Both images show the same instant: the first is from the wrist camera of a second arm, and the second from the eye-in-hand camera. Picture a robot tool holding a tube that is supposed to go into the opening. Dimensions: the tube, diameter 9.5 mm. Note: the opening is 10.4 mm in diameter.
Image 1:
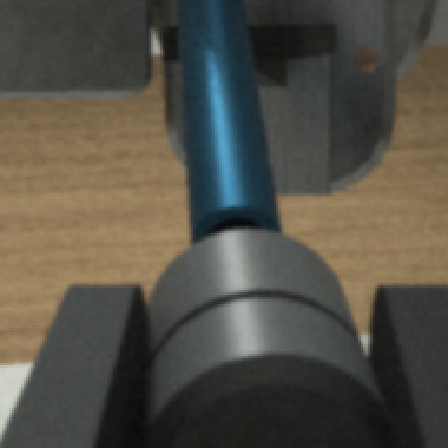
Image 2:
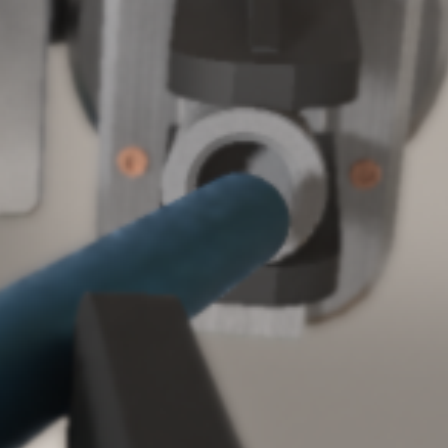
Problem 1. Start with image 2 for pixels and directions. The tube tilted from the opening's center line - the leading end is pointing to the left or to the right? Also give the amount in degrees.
Right, 14°
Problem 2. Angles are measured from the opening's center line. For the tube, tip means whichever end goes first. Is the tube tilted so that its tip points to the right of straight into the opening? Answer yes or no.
yes
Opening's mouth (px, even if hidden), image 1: (246, 321)
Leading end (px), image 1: (237, 244)
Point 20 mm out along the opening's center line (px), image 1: (232, 235)
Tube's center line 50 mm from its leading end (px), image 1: (212, 23)
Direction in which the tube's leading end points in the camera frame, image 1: [0.08, 0.63, -0.77]
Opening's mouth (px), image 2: (243, 189)
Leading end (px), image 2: (241, 220)
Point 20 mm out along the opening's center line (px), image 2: (243, 222)
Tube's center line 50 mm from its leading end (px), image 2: (55, 337)
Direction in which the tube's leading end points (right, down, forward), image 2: [0.46, -0.20, 0.87]
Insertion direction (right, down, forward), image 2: [0.22, -0.23, 0.95]
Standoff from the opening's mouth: 17.3 mm
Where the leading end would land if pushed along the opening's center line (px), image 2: (241, 191)
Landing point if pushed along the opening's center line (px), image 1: (250, 319)
